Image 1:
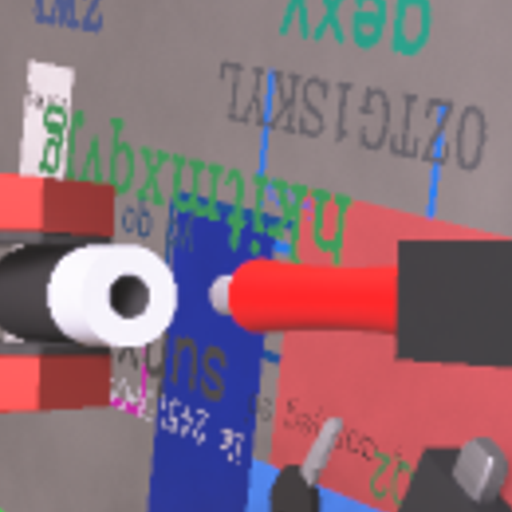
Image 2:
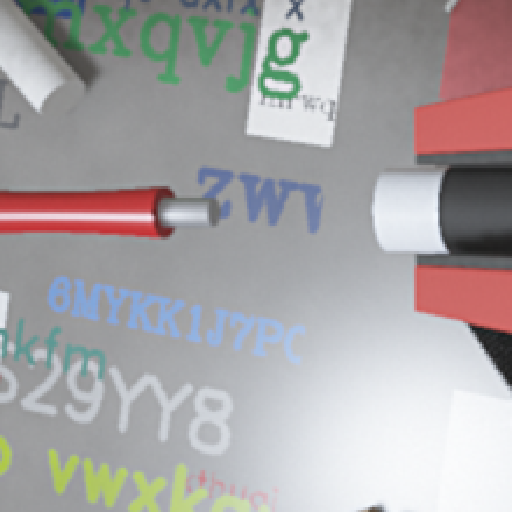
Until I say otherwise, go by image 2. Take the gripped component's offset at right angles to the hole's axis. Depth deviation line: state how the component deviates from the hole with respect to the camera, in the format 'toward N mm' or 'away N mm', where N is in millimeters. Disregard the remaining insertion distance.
toward 1 mm

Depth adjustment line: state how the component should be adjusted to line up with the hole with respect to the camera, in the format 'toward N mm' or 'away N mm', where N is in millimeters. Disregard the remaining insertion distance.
away 1 mm

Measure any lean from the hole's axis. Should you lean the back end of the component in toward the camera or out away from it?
away

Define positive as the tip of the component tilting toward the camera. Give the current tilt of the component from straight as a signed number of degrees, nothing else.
-2

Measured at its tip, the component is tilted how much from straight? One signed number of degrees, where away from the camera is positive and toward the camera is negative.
+2°
